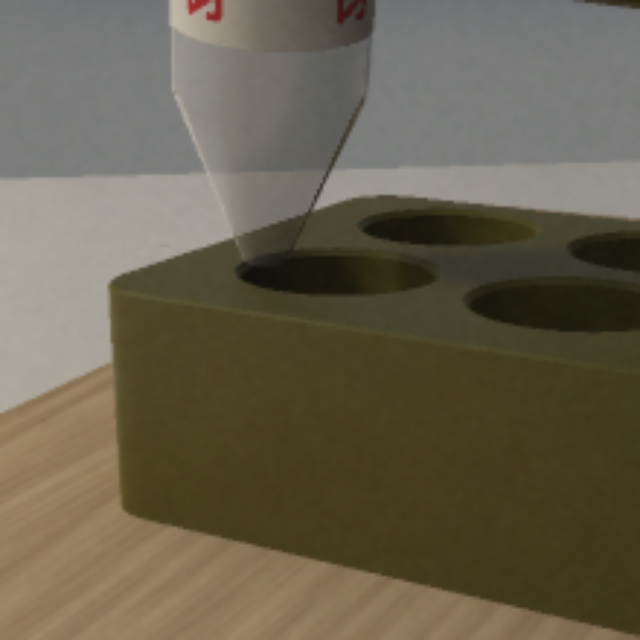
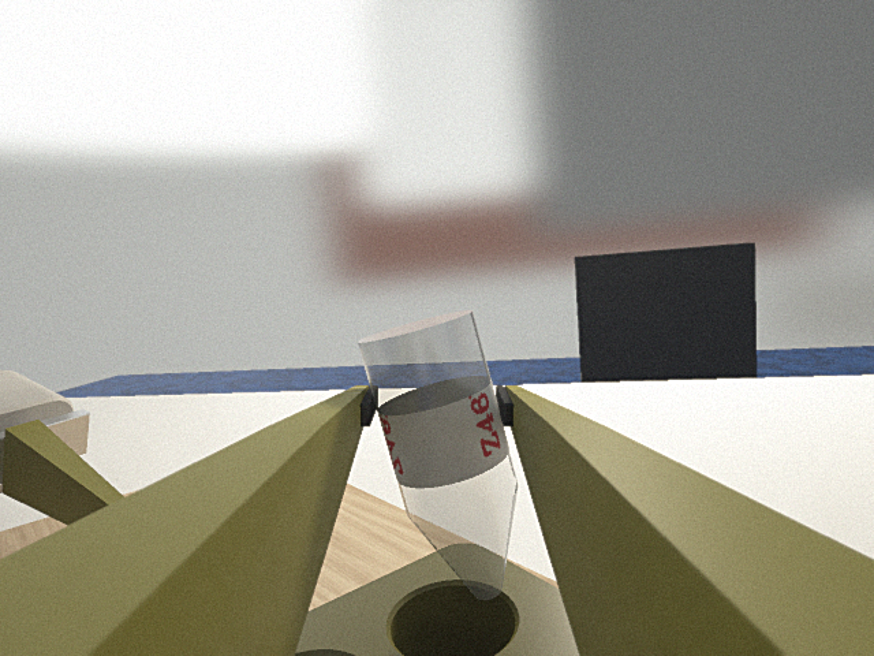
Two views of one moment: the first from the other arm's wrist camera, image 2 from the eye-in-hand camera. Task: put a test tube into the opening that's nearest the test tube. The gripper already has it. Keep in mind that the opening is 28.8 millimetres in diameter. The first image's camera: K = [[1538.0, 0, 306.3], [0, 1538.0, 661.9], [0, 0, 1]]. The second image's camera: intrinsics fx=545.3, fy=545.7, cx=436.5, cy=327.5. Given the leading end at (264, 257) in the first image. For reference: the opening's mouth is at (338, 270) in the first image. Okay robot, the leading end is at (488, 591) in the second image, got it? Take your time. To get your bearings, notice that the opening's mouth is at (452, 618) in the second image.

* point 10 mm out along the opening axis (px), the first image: (339, 200)
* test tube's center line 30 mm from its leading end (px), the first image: (271, 50)
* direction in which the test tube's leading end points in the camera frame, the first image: [-0.05, 0.79, 0.61]
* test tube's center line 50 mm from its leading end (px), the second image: (434, 396)
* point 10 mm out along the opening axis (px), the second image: (448, 577)
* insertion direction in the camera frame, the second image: [0.08, 0.99, 0.12]
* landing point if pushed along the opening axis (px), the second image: (488, 594)
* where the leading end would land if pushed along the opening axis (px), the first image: (264, 262)

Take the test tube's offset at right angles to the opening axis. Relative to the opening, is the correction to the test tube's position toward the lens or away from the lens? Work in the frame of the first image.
Toward the lens

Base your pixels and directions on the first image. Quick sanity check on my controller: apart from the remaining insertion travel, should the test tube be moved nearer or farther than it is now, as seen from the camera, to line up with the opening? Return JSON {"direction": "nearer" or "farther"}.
{"direction": "nearer"}

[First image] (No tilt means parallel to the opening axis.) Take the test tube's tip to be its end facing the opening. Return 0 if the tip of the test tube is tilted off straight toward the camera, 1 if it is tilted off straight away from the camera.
1

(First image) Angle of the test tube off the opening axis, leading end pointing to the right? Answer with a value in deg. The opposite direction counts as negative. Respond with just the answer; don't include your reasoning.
-2.6

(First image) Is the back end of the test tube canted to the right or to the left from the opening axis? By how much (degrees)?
right, 2.6°

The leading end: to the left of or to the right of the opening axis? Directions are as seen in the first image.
left

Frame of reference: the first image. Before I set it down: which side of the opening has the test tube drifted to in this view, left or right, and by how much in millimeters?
Left, 11 millimeters

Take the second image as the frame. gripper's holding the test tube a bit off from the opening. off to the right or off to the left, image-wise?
to the right

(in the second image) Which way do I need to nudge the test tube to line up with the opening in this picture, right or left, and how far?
Left, 9 mm

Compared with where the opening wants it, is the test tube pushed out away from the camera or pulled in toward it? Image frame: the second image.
Pushed out

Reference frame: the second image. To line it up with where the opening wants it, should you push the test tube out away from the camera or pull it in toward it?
Pull in
